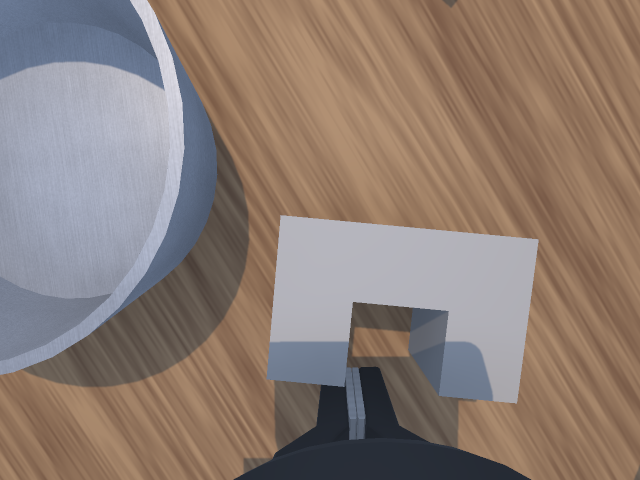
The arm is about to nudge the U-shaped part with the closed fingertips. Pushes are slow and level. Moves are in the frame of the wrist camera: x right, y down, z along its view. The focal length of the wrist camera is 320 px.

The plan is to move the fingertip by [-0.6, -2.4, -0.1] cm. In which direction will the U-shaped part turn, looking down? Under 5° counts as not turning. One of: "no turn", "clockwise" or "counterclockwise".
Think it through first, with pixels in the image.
The push goes from [351, 379] to [334, 315].
In the image, it goes mostly up.
The center of mass is at [389, 288]. Projected to the push's height, it's at [384, 284].
The push's line passes left of the center of mass.
Pushing up, left of the center of mass, turns it clockwise.
Answer: clockwise
